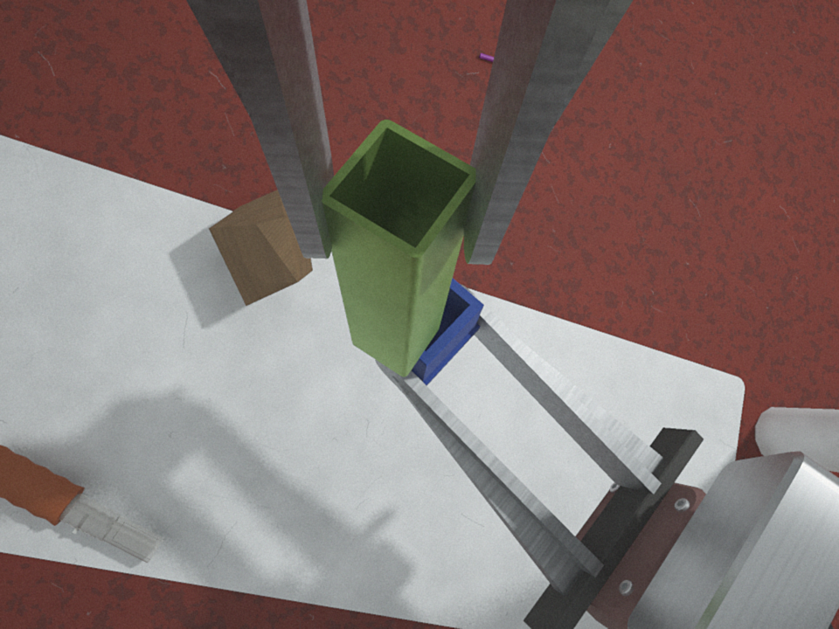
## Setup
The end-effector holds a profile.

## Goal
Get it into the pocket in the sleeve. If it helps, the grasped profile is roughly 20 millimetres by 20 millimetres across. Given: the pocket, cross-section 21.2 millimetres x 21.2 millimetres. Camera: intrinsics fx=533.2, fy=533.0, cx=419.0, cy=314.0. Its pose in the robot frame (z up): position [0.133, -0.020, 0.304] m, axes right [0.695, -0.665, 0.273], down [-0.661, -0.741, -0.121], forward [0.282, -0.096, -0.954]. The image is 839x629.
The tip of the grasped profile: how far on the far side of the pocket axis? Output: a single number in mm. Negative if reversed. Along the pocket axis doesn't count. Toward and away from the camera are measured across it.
-10.9
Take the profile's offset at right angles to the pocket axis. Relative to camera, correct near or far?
Far
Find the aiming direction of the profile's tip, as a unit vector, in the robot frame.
[0.00, -0.31, -0.95]
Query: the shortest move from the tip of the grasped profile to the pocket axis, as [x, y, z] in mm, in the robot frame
[13.2, 0.9, -0.3]
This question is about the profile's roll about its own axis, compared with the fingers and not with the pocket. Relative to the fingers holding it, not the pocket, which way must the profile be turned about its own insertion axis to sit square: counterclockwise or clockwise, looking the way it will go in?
Counterclockwise
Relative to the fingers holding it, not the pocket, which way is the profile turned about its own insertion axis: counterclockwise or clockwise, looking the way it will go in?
Clockwise
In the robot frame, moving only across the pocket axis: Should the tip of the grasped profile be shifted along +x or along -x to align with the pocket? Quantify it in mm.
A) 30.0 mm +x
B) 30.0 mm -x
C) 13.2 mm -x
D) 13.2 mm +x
D
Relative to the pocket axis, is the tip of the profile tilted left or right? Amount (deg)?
0°
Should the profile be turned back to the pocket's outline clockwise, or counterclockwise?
clockwise
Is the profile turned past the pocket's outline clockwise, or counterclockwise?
counterclockwise
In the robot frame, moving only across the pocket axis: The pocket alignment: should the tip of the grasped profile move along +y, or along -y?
+y
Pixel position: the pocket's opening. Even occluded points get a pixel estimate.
x=423, y=306
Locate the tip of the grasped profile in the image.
x=395, y=334
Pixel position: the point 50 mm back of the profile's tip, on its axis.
x=398, y=262
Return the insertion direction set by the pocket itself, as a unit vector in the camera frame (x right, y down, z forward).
[-0.05, 0.35, 0.94]
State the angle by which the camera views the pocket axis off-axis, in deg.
21°
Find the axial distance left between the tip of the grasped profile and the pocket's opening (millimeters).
1.9 mm
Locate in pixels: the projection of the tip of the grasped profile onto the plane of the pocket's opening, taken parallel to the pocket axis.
x=395, y=336
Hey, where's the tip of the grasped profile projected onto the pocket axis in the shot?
x=423, y=303
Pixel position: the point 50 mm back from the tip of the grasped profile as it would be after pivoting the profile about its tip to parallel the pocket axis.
x=398, y=262
